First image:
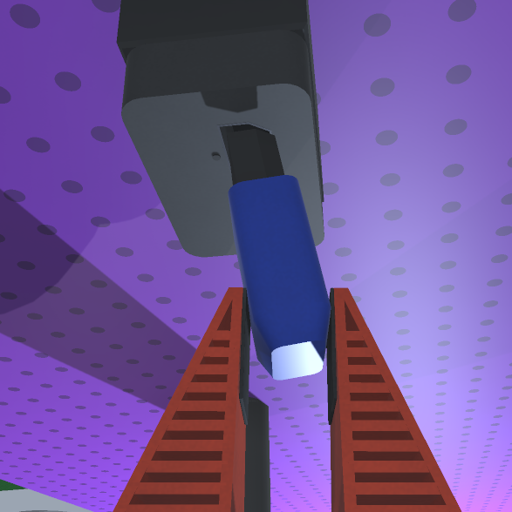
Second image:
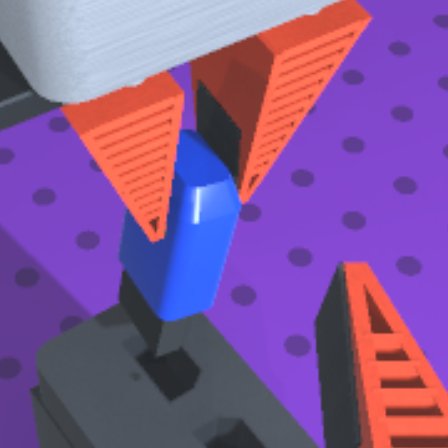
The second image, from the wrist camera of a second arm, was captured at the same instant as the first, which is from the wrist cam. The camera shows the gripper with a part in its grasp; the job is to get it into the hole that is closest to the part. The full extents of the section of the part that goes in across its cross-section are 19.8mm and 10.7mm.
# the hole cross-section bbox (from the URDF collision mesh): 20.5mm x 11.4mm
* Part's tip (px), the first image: (252, 159)
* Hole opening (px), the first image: (250, 153)
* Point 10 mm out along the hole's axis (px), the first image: (250, 186)
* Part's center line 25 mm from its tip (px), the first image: (272, 247)
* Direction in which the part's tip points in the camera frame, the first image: [-0.20, -0.88, 0.42]
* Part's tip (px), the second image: (155, 321)
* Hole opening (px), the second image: (165, 361)
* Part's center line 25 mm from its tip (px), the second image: (171, 250)
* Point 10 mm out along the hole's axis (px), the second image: (165, 338)
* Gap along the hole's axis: 7.6 mm
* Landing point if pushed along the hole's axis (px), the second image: (155, 339)
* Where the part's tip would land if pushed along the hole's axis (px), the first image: (252, 133)

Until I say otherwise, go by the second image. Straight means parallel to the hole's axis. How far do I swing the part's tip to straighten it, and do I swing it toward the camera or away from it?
5°, away from the camera

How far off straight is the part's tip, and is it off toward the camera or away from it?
5°, toward the camera

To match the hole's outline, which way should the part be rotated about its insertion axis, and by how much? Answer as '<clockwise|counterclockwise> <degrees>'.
counterclockwise 6

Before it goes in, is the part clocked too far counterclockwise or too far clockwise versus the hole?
clockwise

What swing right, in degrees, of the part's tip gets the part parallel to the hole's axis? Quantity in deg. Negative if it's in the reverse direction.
8

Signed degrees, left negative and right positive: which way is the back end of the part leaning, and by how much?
+8°

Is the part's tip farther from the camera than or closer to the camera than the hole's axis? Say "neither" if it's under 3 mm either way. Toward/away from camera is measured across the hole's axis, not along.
Farther

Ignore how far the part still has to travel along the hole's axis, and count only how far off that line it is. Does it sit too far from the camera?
Yes.
